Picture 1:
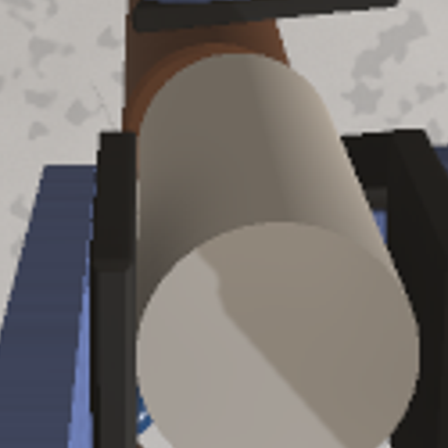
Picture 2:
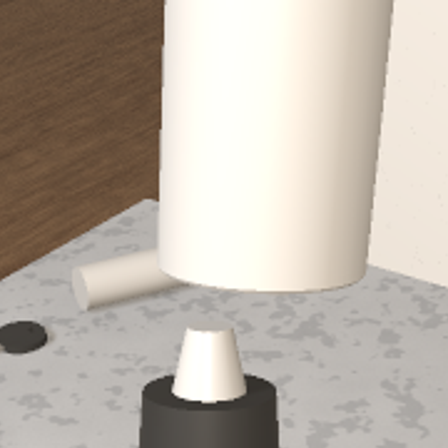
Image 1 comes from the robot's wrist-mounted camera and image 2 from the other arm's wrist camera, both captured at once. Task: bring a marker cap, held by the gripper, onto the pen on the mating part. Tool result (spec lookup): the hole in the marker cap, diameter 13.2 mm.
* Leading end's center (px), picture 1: [236, 149]
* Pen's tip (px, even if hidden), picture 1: [219, 179]
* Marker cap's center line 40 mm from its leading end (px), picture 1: [269, 315]
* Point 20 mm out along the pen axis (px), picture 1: [230, 261]
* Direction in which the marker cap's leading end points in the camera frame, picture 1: [0.00, -0.28, 0.96]
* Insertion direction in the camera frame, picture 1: [0.00, -0.32, 0.95]
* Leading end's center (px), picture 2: [260, 270]
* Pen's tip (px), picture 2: [209, 326]
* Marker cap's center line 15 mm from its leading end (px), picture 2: [274, 59]
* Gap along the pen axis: 4.6 mm
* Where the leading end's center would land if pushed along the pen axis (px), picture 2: [259, 330]
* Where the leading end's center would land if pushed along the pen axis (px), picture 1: [234, 133]

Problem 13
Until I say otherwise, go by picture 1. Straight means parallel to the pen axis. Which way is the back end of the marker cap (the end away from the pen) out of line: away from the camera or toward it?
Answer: Toward it

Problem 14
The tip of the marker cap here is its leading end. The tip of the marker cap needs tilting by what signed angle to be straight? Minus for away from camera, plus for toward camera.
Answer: +2°

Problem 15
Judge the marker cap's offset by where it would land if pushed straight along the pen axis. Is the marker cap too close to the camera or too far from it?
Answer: Too close

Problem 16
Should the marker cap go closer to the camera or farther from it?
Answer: Farther
